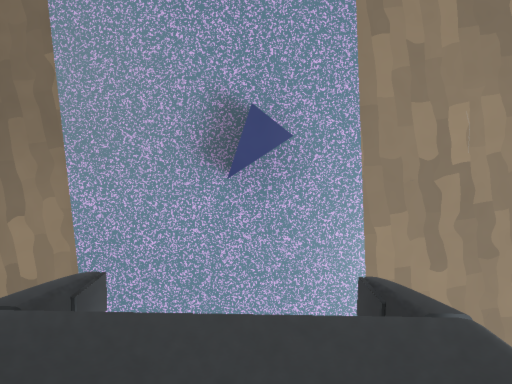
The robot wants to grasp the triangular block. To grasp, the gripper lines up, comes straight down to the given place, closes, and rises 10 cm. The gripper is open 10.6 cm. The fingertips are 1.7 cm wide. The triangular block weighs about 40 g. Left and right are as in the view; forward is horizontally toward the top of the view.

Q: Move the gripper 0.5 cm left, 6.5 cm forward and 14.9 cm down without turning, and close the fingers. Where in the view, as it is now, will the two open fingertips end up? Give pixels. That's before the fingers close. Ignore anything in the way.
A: (169, 146) and (300, 149)

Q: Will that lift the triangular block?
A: Yes.

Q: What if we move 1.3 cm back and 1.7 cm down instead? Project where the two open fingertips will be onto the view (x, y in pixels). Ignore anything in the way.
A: (122, 304) and (345, 308)

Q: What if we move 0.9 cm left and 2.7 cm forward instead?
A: (81, 229) and (336, 234)

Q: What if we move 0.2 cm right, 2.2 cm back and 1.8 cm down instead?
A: (127, 322) and (348, 326)

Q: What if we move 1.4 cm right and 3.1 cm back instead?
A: (141, 361) and (386, 365)
